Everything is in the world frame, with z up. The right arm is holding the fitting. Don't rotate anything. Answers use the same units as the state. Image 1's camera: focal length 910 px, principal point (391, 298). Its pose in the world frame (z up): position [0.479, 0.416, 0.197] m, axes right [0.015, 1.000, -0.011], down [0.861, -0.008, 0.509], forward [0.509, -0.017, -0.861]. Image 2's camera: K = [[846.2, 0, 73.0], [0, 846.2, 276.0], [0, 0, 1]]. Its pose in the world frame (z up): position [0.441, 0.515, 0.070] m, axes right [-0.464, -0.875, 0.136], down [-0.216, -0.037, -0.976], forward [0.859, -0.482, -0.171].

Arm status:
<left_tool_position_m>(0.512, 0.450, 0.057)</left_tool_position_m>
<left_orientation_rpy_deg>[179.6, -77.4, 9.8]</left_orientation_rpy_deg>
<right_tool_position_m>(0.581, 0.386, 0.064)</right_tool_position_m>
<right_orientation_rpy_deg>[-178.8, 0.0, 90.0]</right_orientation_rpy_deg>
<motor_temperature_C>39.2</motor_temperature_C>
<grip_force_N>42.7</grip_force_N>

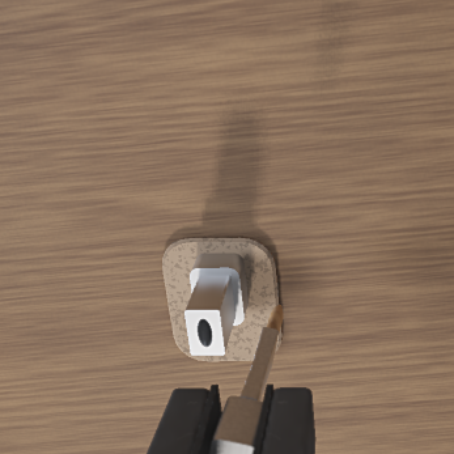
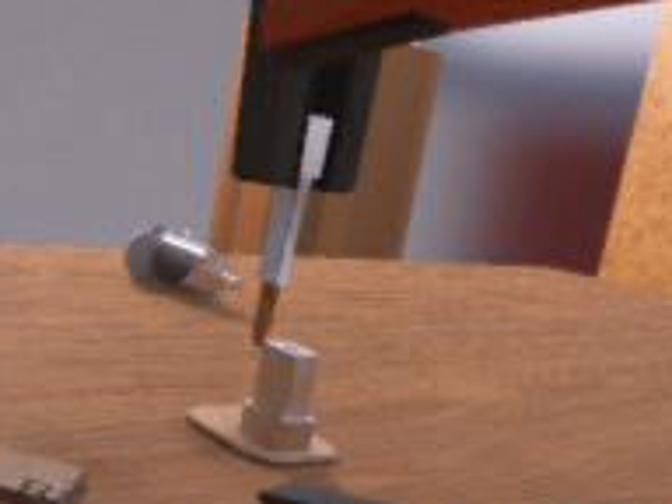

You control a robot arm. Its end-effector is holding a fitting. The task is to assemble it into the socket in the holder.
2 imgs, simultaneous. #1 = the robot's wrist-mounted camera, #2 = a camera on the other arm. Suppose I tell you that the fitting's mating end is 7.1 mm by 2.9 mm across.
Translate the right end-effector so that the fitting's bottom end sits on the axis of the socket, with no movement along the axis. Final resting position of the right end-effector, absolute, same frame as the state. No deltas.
(0.588, 0.369, 0.064)
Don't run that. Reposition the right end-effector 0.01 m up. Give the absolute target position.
(0.581, 0.386, 0.074)
